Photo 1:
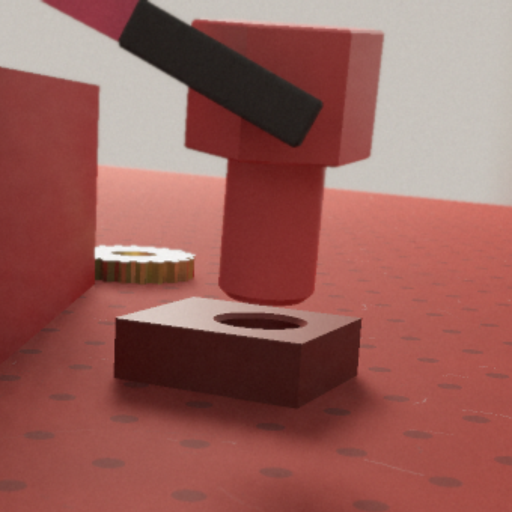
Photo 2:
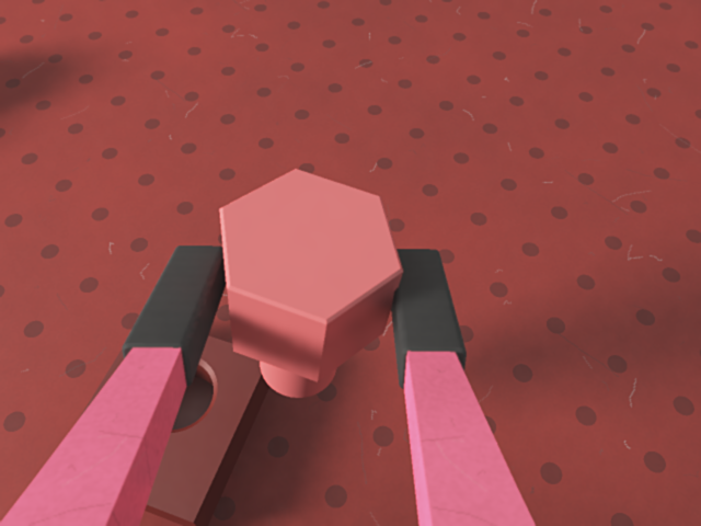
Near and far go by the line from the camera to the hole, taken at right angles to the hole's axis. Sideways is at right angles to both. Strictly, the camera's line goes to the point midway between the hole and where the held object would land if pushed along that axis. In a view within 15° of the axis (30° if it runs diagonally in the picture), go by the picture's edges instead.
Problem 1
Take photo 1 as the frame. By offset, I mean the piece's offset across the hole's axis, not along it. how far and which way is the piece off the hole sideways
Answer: 0.7 mm right
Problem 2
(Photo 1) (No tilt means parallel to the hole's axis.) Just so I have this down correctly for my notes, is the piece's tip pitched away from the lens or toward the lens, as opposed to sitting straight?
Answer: Away
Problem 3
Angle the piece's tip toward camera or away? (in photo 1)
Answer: toward
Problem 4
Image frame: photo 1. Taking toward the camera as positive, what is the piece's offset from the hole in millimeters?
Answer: 29.5 mm
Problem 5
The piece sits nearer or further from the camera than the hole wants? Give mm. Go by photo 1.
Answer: Nearer, 29.5 mm.
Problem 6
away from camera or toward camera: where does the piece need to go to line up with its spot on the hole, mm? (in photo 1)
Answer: away from camera, 29.5 mm
